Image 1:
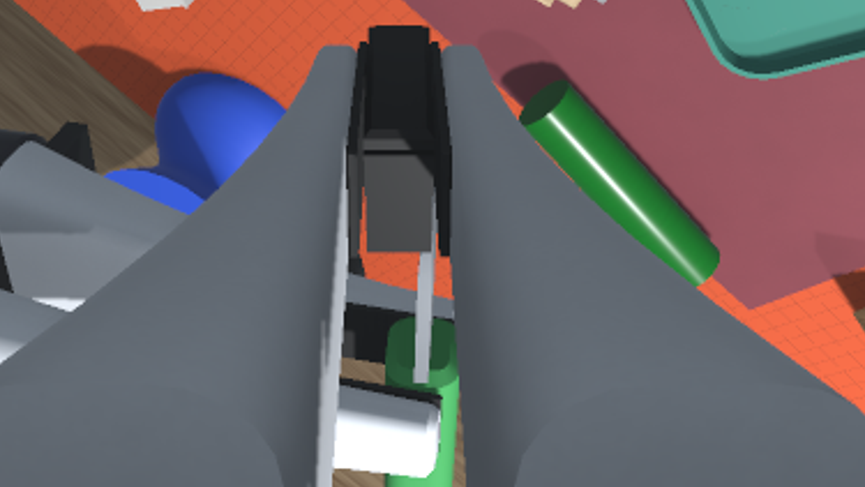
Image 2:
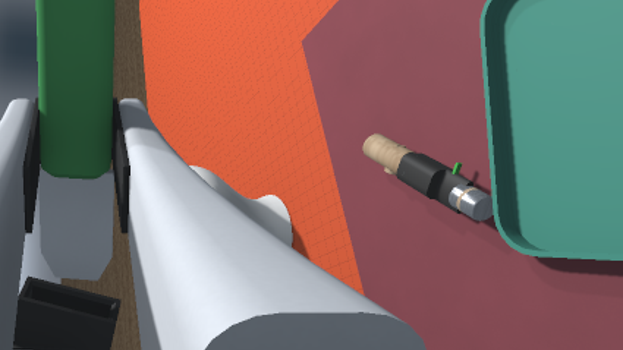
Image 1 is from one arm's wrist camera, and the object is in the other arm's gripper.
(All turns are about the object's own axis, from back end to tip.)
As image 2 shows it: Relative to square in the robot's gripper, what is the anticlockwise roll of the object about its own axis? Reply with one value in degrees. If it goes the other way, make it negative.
-7
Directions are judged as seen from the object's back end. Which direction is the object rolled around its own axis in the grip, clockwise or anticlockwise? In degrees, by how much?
clockwise, 7 degrees
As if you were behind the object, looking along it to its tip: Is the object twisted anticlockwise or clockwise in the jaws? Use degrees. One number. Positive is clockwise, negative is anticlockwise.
7
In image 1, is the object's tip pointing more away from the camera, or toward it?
toward
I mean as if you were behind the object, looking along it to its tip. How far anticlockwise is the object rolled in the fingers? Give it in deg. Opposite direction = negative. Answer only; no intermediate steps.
-7
